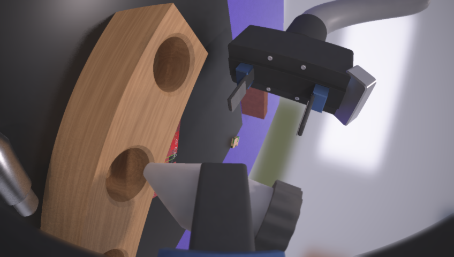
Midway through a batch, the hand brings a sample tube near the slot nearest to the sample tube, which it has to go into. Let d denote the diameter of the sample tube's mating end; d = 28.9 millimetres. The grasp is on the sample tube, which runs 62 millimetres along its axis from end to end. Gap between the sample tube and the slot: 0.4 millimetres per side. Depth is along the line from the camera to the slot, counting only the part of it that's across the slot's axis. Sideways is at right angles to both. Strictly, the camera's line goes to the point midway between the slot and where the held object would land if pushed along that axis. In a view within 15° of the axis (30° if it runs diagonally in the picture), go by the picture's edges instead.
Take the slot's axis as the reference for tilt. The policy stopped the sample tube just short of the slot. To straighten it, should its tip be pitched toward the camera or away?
Its tip should be pitched away from the camera.
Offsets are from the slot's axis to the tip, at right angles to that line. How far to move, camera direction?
5.3 mm away from the camera.
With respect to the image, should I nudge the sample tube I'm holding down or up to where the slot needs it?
down
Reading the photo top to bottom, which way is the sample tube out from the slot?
Toward the top
